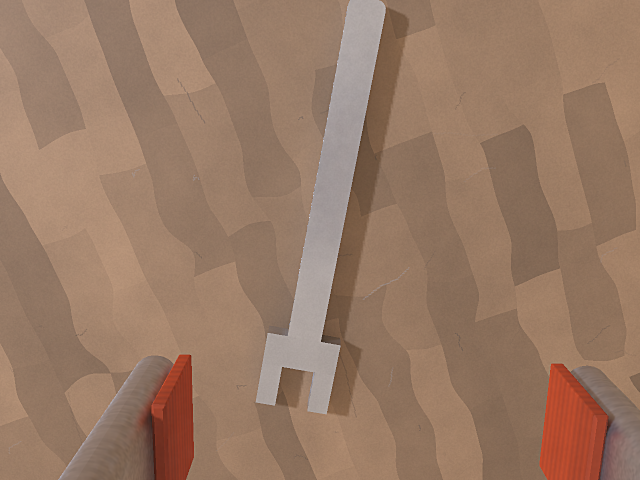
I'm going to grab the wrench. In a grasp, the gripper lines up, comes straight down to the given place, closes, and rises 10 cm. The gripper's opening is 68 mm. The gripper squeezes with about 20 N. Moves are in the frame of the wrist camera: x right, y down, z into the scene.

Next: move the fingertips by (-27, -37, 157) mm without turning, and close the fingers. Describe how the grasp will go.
It's held firmly, and lifts cleanly.
